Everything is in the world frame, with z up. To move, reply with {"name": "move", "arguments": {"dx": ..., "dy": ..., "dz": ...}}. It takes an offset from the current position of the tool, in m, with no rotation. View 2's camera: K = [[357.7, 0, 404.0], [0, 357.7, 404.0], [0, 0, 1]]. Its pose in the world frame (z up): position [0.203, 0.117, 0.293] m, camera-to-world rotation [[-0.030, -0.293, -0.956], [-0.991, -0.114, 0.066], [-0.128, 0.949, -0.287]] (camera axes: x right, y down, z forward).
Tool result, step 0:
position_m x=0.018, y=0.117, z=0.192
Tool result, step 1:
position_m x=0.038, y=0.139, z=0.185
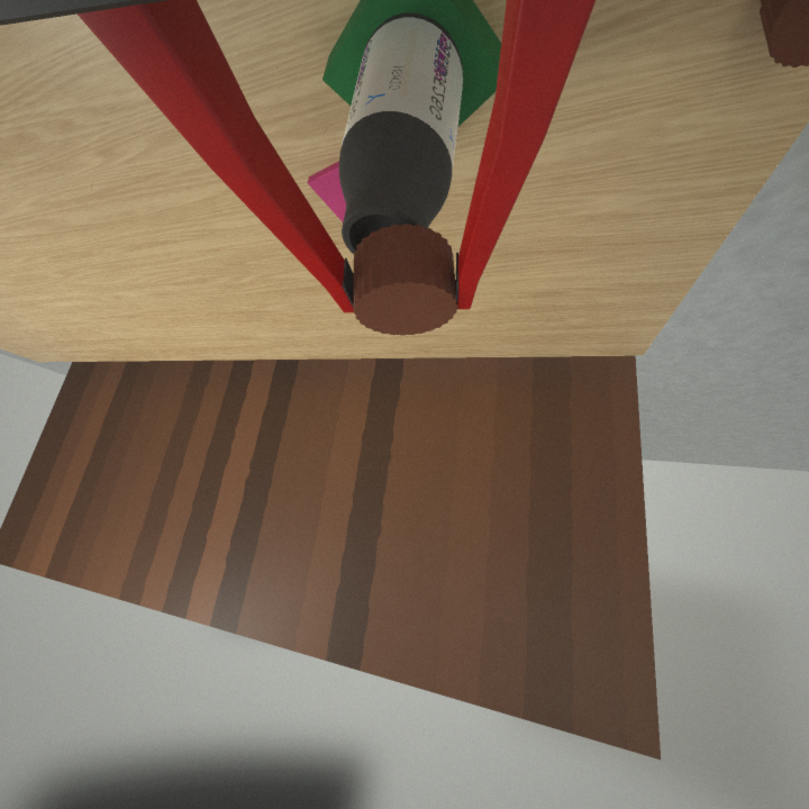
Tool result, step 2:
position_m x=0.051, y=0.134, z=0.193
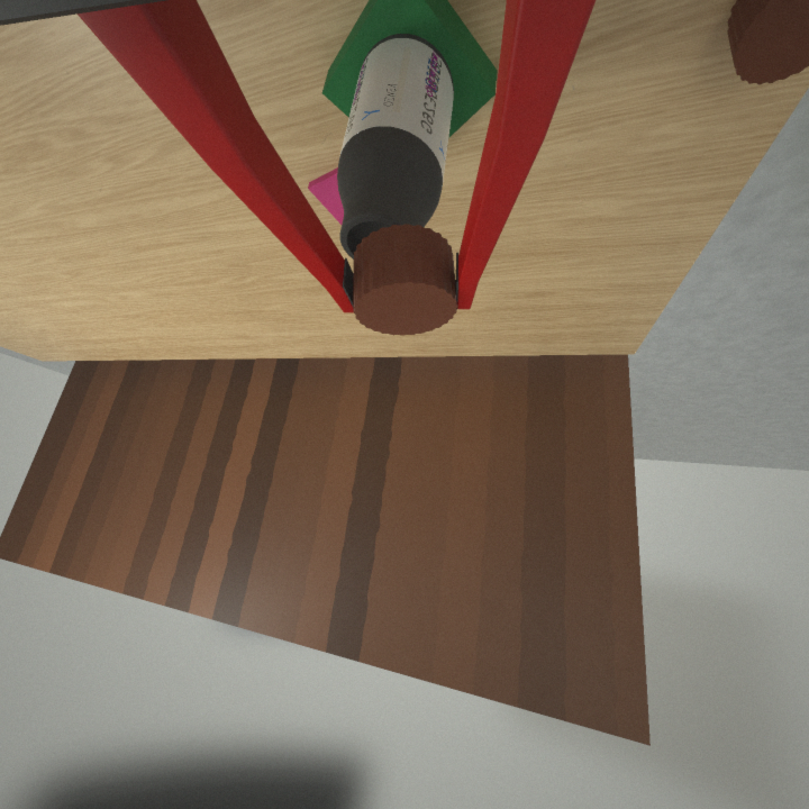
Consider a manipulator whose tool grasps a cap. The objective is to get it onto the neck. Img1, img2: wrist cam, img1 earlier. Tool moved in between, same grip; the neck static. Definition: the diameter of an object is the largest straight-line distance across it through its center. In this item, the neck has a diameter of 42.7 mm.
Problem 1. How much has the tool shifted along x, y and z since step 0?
x=0.033, y=0.017, z=0.001
